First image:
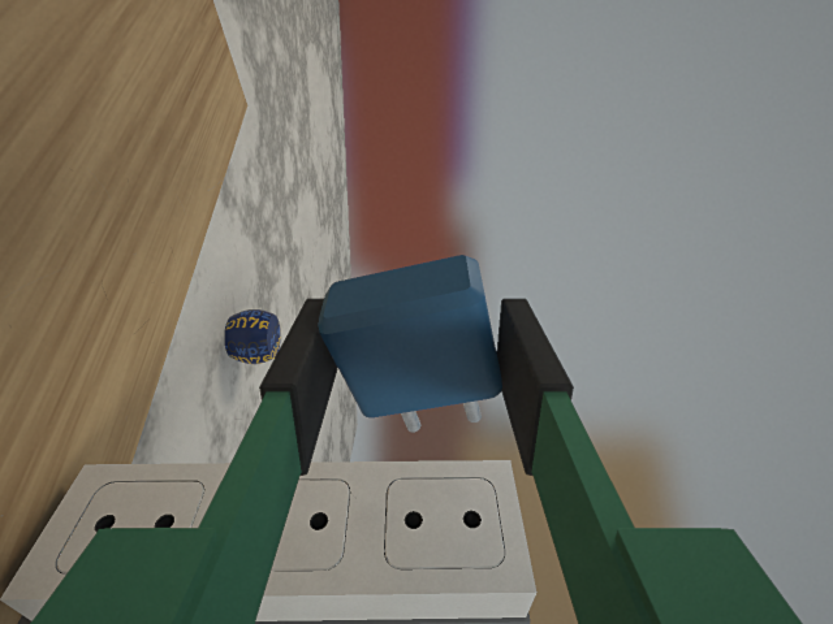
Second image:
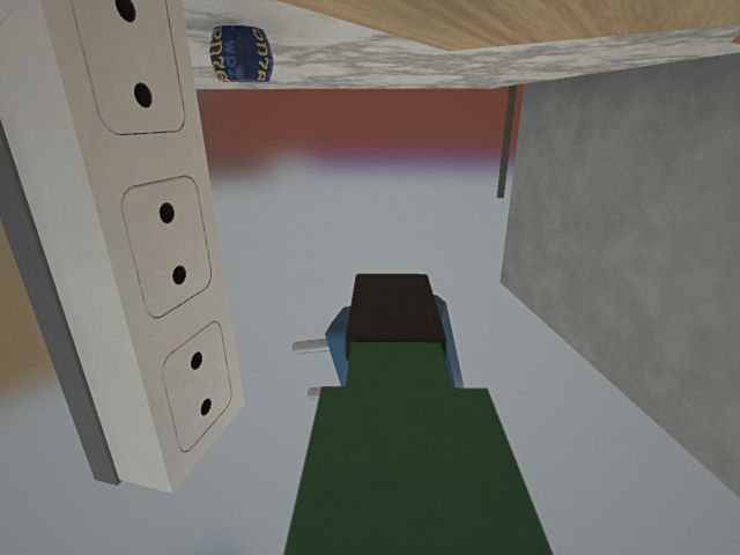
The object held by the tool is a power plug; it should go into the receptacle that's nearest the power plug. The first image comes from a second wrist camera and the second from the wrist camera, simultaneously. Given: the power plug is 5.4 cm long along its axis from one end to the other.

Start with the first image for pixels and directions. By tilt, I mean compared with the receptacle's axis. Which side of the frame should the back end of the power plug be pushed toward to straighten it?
Right

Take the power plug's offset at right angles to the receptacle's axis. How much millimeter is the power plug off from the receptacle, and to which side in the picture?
1.8 mm to the left

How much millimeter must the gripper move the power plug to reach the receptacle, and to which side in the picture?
1.8 mm to the right

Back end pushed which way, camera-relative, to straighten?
Away from the camera.

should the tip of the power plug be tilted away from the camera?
no

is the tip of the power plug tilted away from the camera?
yes

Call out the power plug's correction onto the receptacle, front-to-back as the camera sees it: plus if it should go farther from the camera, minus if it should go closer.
-15.4 mm

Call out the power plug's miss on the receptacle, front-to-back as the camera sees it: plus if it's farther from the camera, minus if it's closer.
+15.4 mm
